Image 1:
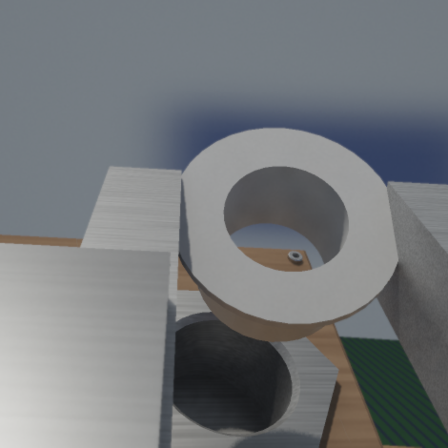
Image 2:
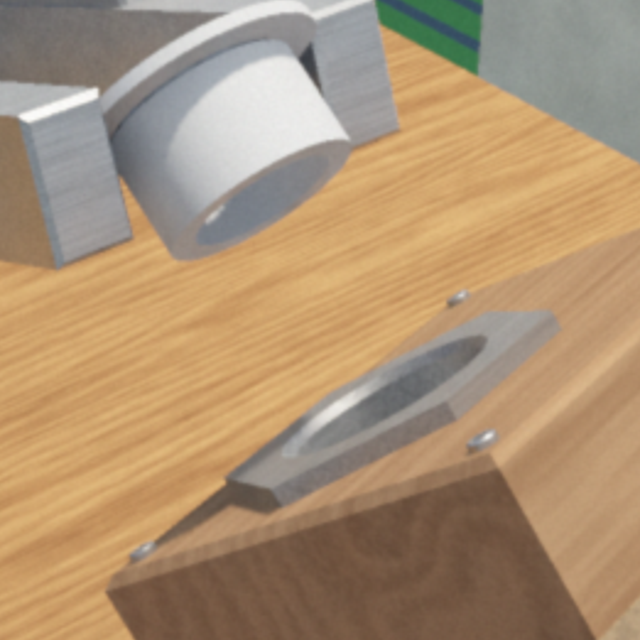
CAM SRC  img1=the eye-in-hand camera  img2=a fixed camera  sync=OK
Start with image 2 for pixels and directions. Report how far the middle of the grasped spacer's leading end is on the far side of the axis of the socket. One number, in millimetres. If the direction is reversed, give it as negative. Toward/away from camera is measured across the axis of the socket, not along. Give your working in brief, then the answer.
Image 2: leading end at (262, 201), socket at (384, 395)
Image 1: leading end at (270, 270), socket at (227, 369)
Let g be the gap along the axis, d the offset away from image 2's camera, and s the offset to the right in image 2
s ≈ -1.2 mm
In image 2 it looks 32.7 mm out along the axis: 0.98 g + 0.17 d = 32.7
In image 1 it looks 21.0 mm out along the axis: 0.65 g - 0.73 d + 0.22 s = 21.0
Solving: g = 33.3 mm, d = 0.5 mm
So: 0.5
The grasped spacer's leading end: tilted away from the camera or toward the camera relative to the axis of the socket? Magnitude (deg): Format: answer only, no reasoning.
Toward, 19 degrees
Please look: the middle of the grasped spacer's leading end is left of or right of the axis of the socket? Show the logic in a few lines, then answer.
Leading end at (262, 201), socket at (384, 395)
Gap along the axis ≈ 33.2 mm
Pushed straight in, it lands at (376, 399)
Its miss has a component of 8.6 px left
Scale that way ≈ 6.87 px/mm
Offset = 8.6 / 6.87 = 1.3 mm
So: Left
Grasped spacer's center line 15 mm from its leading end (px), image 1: (281, 230)
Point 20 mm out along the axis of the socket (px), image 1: (249, 310)
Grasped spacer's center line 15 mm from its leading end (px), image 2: (207, 115)
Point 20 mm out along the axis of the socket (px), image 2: (316, 276)
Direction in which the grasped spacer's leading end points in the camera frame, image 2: [0.54, 0.83, -0.12]
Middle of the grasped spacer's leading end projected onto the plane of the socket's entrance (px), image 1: (231, 373)
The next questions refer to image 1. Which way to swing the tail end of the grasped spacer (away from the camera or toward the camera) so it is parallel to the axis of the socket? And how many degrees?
Away, 19 degrees
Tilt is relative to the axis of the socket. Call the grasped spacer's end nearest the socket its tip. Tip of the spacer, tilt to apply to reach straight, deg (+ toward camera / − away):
19°
